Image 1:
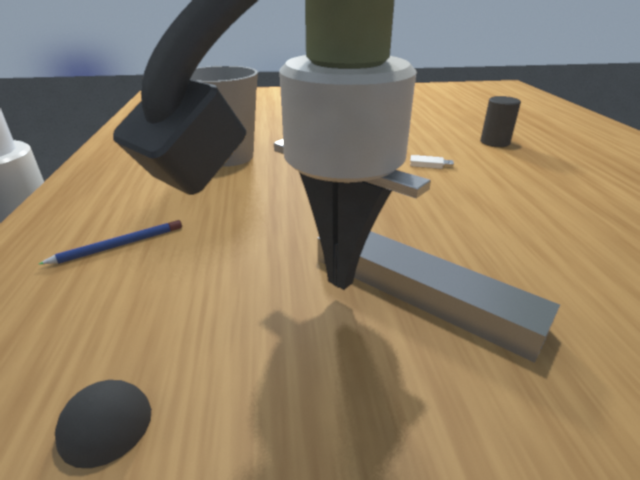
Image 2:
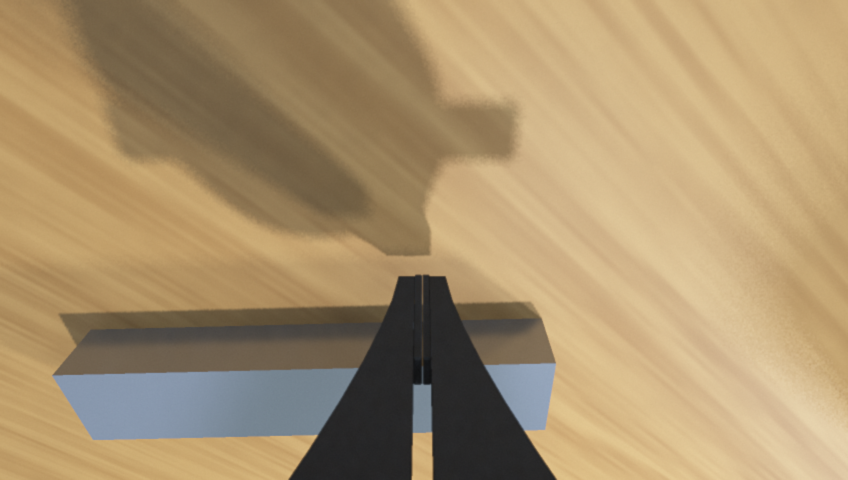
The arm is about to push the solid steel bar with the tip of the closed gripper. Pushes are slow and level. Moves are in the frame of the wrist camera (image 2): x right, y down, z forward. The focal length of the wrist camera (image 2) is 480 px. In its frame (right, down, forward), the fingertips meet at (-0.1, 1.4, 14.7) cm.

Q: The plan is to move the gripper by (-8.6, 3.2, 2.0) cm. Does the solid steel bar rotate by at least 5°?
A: Yes

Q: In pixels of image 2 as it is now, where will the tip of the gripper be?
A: (174, 373)
